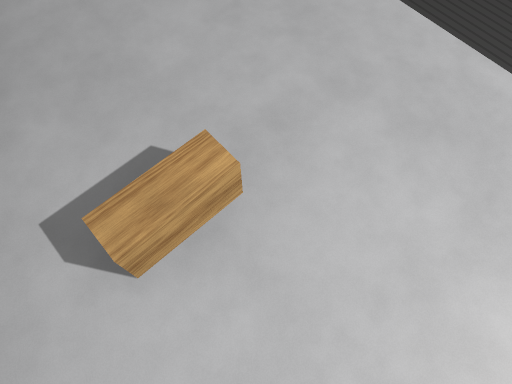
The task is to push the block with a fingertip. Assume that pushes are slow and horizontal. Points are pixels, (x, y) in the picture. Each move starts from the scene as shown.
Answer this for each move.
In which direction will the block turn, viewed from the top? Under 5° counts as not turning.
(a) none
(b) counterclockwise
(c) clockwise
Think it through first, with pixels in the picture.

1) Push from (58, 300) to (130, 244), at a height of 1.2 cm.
Center of mass: (171, 204)
The line of the push goes through the center of mass.
That leaves almost no lever to turn it.
Answer: a

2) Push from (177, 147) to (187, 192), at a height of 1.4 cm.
Center of mass: (171, 204)
Looking along the push, its line passes 1.1 cm left of the center of mass.
Pushing on the left turns it clockwise.
Answer: c
